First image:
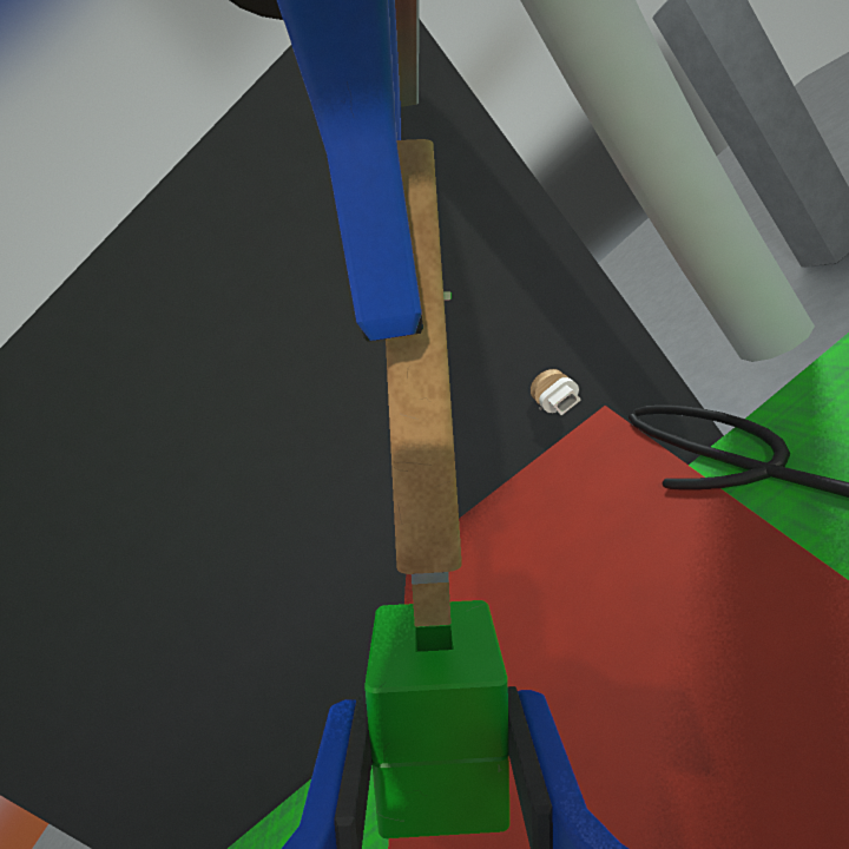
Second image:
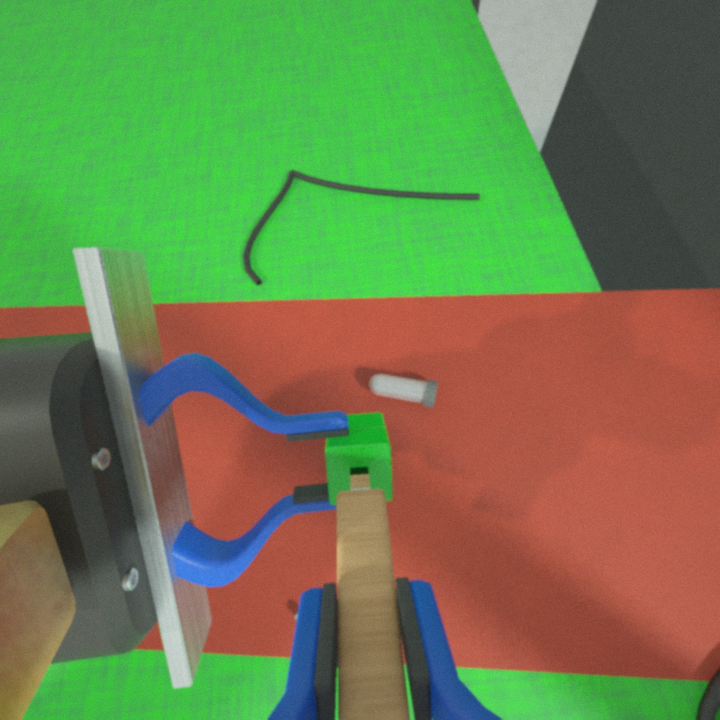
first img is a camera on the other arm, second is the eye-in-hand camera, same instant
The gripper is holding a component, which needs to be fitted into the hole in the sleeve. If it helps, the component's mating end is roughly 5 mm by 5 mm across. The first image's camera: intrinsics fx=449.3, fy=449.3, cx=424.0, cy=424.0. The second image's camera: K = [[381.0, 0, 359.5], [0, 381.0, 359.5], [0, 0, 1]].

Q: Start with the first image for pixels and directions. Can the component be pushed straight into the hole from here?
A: Yes. It's lined up and straight, so push it straight in.
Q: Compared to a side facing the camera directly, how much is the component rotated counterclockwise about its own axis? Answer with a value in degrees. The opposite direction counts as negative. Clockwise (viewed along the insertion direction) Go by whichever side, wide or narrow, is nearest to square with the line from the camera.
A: 0
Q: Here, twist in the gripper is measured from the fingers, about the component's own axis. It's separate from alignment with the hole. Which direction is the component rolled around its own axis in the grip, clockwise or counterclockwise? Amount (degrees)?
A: 0°
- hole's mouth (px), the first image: (433, 638)
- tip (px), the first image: (432, 615)
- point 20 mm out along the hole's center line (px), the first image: (426, 508)
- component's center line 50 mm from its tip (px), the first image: (410, 246)
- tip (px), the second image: (360, 482)
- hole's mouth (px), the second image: (359, 475)
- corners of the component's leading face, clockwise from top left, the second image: (350, 475), (368, 473), (369, 490), (351, 491)
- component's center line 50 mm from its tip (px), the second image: (371, 670)
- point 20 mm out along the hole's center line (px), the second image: (362, 521)
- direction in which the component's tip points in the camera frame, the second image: [-0.03, -0.23, 0.97]
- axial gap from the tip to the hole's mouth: 4 mm
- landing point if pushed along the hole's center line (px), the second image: (359, 475)
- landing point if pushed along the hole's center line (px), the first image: (433, 638)
